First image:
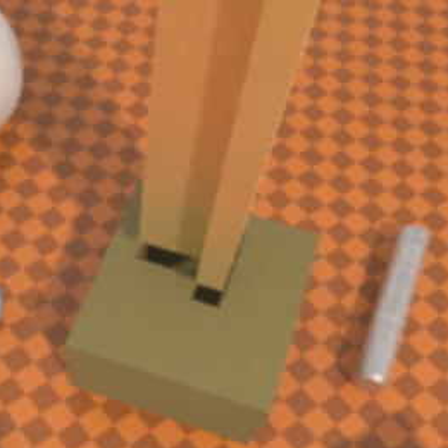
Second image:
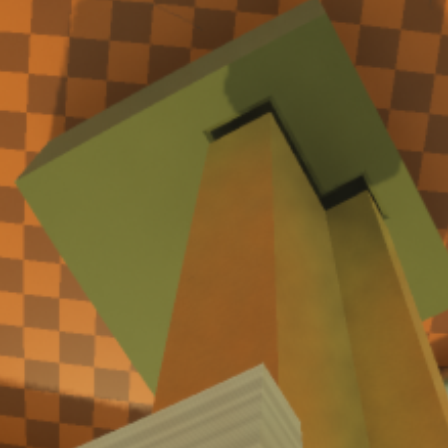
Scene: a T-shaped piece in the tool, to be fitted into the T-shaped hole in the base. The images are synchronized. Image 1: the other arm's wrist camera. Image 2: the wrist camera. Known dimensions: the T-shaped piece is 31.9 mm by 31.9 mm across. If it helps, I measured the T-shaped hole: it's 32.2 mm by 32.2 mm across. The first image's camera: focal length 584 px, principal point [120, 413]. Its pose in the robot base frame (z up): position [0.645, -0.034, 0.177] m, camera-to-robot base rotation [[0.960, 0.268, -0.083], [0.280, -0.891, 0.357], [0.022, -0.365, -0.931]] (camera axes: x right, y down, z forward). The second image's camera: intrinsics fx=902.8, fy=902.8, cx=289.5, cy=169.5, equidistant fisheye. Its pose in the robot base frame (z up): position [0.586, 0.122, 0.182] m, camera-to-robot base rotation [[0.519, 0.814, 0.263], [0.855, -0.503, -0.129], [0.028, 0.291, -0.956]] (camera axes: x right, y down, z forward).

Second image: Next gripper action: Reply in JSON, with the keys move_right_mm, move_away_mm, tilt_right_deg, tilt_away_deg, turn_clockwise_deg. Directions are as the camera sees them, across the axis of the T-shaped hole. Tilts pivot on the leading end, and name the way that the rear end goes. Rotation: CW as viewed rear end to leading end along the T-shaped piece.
{"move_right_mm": -0.1, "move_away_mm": 0.0, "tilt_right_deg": 0, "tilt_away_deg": 0, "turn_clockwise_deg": 0}
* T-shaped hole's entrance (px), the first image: [186, 254]
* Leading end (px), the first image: [189, 241]
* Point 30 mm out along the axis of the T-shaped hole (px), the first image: [199, 192]
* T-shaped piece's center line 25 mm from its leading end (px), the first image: [200, 187]
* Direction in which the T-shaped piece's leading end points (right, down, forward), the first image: [-0.02, 0.37, 0.93]
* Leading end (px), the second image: [278, 196]
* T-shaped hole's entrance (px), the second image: [277, 185]
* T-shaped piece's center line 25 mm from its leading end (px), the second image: [281, 243]
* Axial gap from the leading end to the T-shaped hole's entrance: 7.0 mm
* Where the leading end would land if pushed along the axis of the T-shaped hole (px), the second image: [278, 185]
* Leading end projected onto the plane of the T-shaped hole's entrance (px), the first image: [187, 254]
